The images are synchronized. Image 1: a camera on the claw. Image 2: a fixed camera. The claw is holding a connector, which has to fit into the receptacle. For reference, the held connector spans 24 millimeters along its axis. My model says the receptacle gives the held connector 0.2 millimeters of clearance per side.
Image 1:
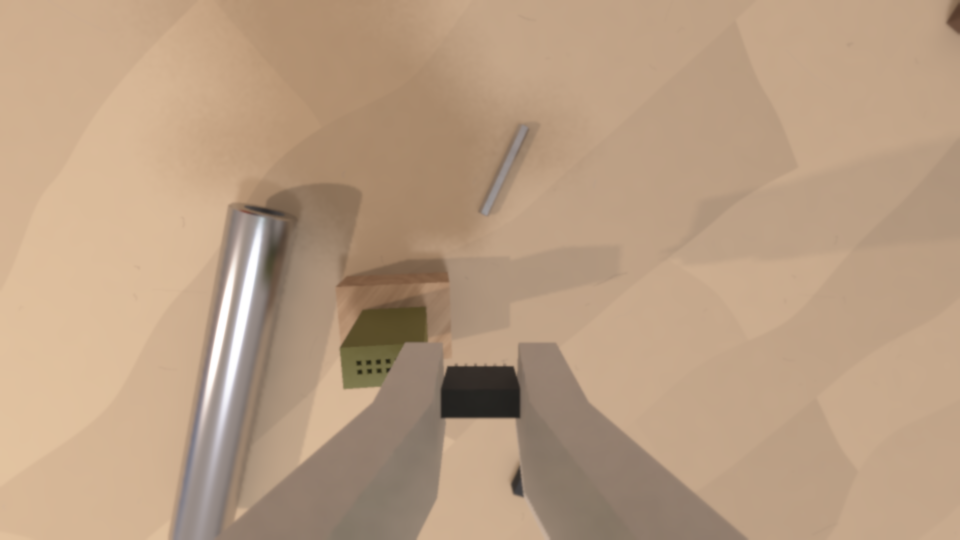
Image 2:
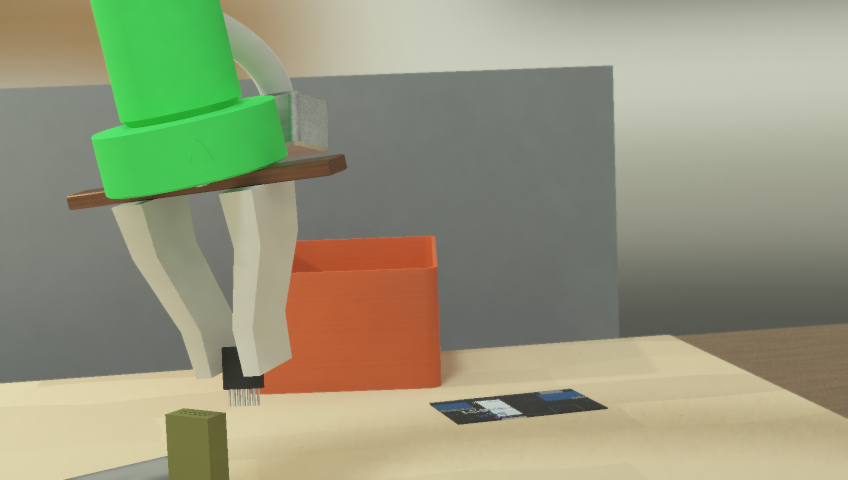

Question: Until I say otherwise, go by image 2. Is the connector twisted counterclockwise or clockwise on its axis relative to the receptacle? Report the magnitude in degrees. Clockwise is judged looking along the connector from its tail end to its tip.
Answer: 1° clockwise
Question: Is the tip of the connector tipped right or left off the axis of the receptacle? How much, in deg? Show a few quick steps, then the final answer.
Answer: Tip at (244, 406)
10 mm back along its center line: (243, 380)
If it were straight, that would be at (243, 381)
The difference has a component of 0.4 px right
At about 2.52 px/mm, that's 0.4 / 2.52 = 0.2 mm
Its tail end leans asin(0.2 / 10) = 1° that way, so its tip points left
Final answer: 1° left
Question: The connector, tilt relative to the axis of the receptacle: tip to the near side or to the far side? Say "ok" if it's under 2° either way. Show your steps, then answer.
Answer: If it were straight, the connector would be seen about 78° from end-on
It's seen about 89° from end-on
Its tail end leans 89 - 78 = 11° to the far side, so its tip points to the near side
Final answer: Near side
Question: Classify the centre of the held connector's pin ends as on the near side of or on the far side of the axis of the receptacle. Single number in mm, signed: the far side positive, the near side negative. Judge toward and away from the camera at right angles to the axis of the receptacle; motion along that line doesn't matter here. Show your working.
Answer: Image 2: tip at (244, 406), receptacle at (195, 413)
Image 1: tip at (480, 369), receptacle at (383, 366)
Let g be the gap along the axis, d the offset away from image 2's camera, and s the offset to the right in image 2
s ≈ 19.7 mm
In image 2 it looks 1.6 mm out along the axis: 0.98 g + 0.22 d = 1.6
In image 1 it looks 24.4 mm across the axis (right is positive): -0.84 d + 0.54 s = 24.4
Solving: g = 5.3 mm, d = -16.4 mm
Final answer: -16.4
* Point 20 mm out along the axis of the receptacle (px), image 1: (372, 405)
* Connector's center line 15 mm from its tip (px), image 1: (480, 389)
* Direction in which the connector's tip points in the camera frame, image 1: [0.00, -0.04, 1.00]
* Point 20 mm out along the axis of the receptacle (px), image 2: (192, 365)
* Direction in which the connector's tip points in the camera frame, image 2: [0.05, 1.00, -0.08]
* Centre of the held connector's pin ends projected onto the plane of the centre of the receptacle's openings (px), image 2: (245, 419)
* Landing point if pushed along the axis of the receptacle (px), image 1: (478, 361)
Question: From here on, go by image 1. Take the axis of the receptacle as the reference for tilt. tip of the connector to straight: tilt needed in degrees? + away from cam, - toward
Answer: -9°
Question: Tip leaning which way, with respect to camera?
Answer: Away from the camera.
